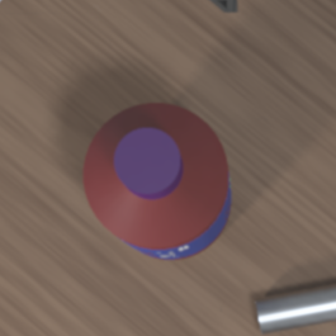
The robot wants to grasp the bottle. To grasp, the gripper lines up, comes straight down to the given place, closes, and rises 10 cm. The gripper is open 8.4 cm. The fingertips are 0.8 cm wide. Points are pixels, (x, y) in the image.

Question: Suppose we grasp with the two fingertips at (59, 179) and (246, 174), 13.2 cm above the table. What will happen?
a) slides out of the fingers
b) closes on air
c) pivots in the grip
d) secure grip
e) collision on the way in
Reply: d
